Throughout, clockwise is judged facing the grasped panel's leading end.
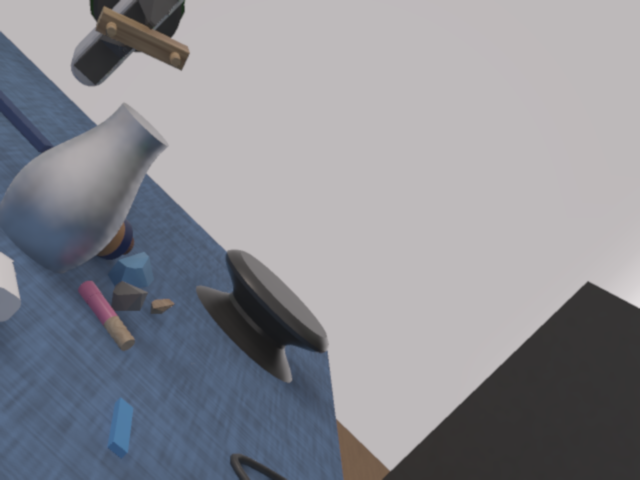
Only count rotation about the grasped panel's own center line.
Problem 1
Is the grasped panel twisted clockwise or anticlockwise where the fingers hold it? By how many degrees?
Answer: 19° anticlockwise
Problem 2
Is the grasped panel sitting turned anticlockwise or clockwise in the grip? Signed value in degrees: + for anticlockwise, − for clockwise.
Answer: 19
